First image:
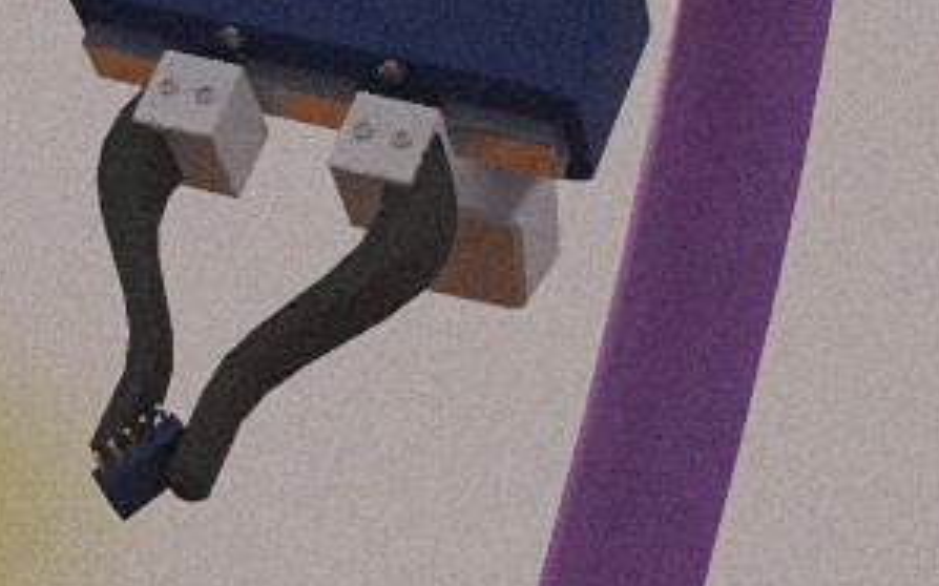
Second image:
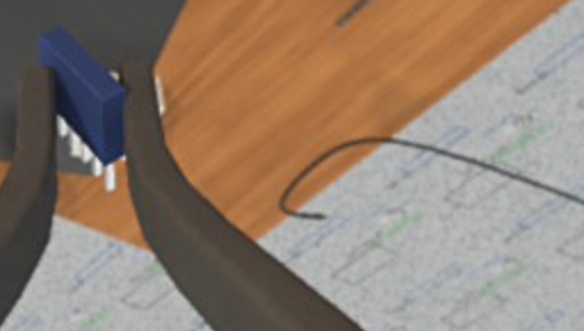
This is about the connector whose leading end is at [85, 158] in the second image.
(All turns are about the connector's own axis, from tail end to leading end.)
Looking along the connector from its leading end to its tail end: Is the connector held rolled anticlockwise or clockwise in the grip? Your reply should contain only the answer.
Clockwise
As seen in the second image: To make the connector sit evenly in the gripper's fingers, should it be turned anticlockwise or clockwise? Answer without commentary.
Clockwise
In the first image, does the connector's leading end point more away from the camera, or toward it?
Toward
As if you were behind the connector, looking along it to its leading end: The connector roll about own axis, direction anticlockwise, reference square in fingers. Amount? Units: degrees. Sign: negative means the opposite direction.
32
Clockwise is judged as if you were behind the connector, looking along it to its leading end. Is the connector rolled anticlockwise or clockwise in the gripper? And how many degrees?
Anticlockwise, 32°
